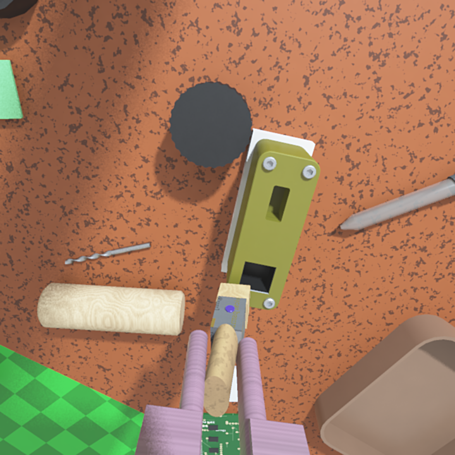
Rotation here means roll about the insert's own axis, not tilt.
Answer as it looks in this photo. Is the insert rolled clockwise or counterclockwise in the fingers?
Counterclockwise

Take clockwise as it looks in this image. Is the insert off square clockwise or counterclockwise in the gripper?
Counterclockwise

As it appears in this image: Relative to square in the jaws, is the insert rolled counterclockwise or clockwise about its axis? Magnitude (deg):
Counterclockwise, 11 degrees
